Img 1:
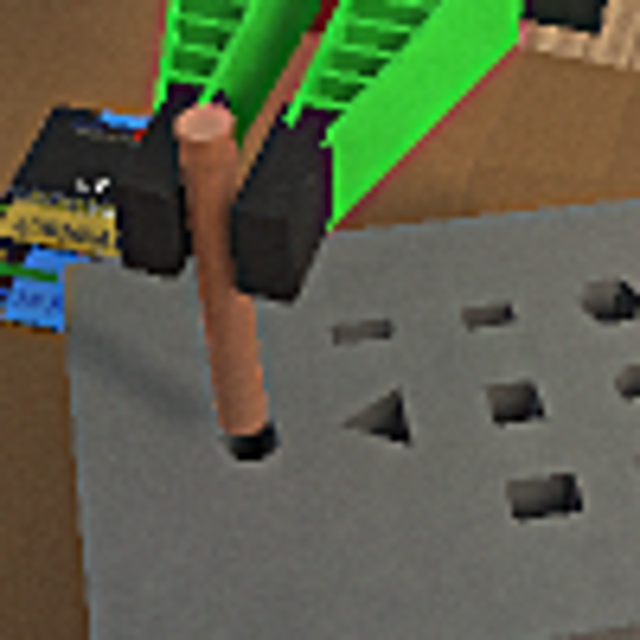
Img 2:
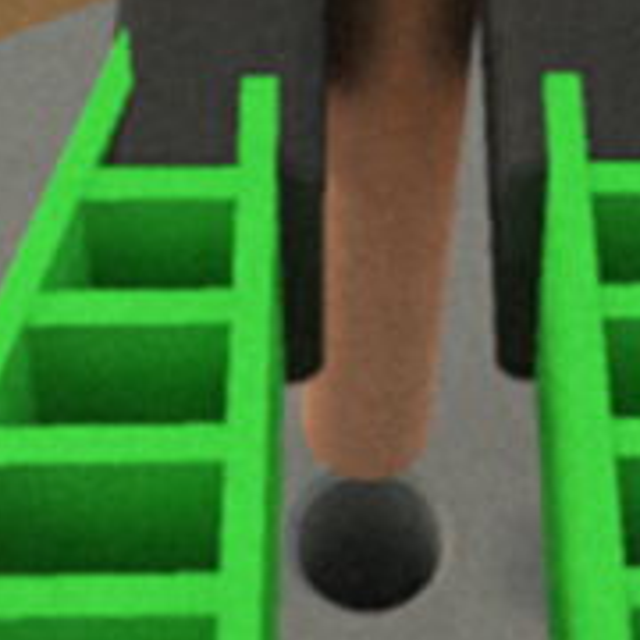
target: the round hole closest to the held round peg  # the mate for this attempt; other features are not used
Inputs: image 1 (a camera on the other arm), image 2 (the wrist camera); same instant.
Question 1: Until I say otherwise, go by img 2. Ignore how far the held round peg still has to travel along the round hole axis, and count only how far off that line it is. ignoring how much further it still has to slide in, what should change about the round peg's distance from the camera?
make it closer

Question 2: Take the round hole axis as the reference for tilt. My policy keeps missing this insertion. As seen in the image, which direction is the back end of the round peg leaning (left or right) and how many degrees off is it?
Right, 3 degrees
